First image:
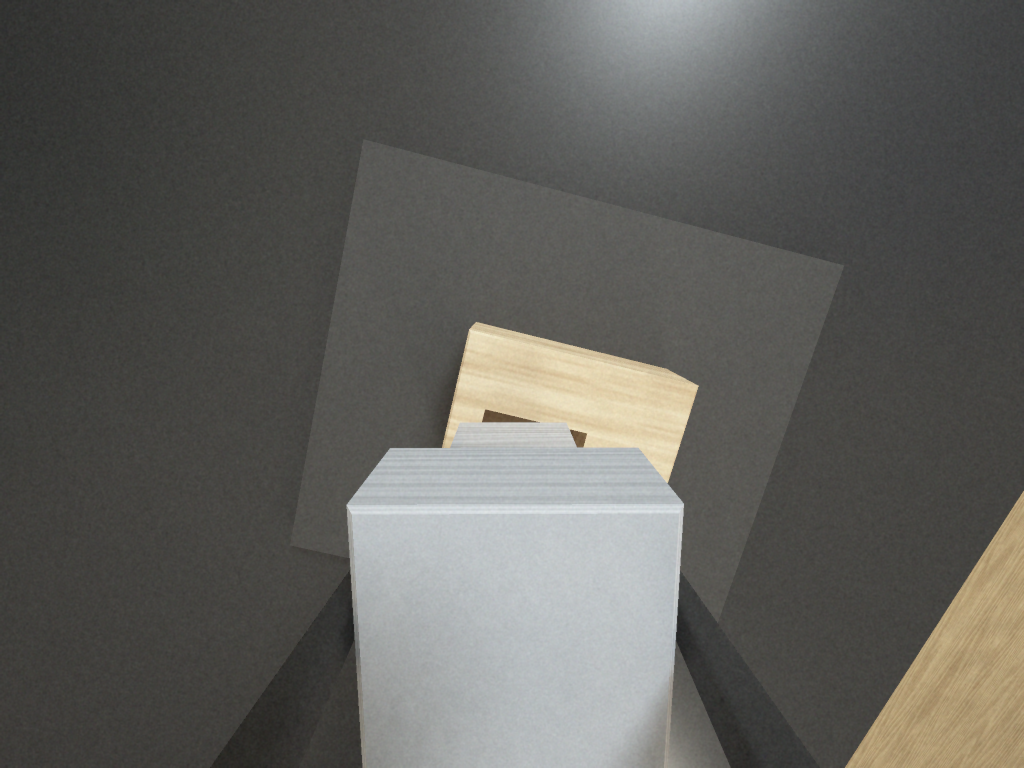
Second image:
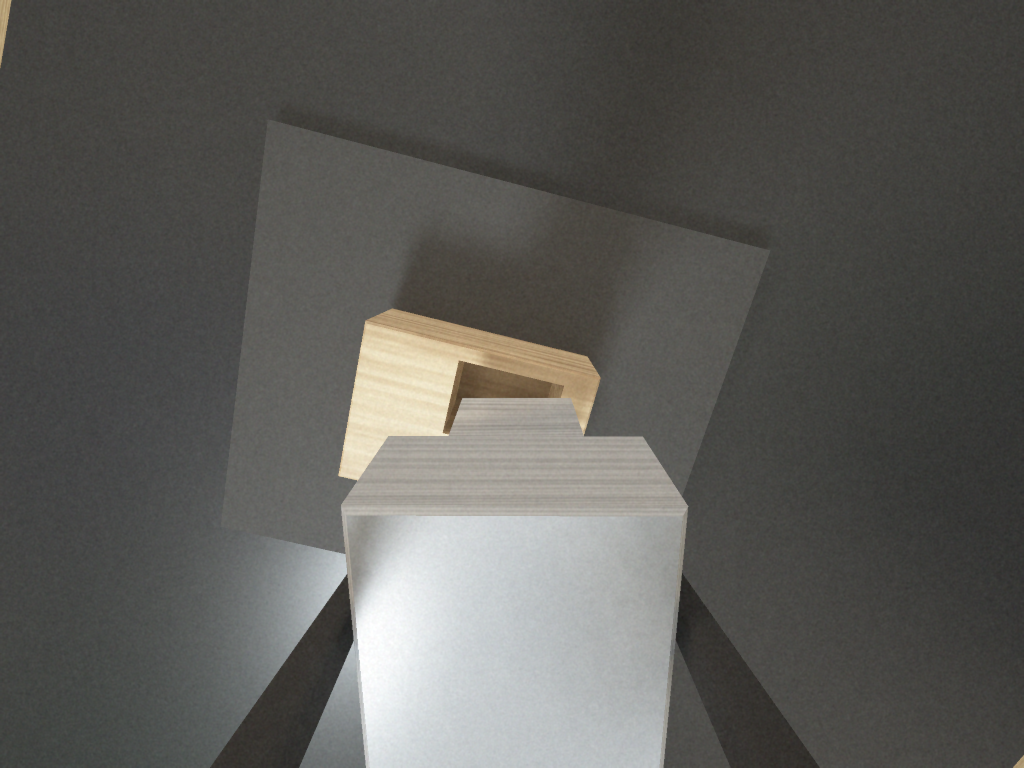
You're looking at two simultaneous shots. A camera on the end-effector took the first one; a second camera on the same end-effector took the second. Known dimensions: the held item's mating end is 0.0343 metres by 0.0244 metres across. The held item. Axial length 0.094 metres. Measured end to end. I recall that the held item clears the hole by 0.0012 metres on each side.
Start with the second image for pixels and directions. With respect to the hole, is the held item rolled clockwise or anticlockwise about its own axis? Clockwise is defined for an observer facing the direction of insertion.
Anticlockwise
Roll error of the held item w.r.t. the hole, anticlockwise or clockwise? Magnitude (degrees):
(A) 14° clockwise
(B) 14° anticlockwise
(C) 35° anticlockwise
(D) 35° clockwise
B
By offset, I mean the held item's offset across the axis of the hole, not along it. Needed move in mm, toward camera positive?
3.7 mm
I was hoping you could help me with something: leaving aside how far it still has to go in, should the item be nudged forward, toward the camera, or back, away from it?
forward
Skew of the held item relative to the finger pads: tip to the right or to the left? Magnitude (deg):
0°
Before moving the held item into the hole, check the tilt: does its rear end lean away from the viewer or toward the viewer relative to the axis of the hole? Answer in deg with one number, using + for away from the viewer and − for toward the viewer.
1
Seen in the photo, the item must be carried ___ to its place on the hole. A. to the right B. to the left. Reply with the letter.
B
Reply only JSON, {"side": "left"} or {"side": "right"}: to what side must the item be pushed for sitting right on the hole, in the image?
{"side": "left"}
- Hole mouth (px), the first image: [527, 457]
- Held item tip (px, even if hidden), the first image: [513, 457]
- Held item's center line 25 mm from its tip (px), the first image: [513, 485]
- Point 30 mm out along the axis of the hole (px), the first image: [530, 490]
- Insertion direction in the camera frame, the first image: [-0.01, -0.18, 0.98]
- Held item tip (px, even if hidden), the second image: [516, 432]
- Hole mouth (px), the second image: [502, 409]
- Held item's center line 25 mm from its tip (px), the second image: [516, 464]
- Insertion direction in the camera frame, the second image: [0.01, -0.25, 0.97]
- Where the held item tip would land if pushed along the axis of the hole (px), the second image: [516, 420]
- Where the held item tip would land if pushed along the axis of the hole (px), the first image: [512, 446]
